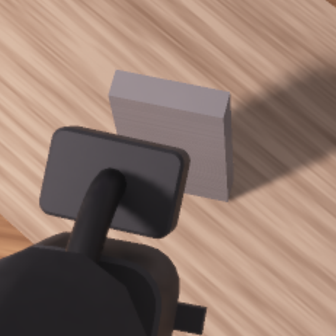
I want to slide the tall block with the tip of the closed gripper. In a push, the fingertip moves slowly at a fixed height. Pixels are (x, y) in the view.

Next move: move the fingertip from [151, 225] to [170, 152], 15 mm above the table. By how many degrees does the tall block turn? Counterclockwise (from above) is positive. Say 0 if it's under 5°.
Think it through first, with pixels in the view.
In the view, it goes mostly up.
The center of mass is at [175, 140]. Projected to the push's height, it's at [179, 171].
The push's line passes left of the center of mass.
Pushing up, left of the center of mass, turns it clockwise.
Answer: -38
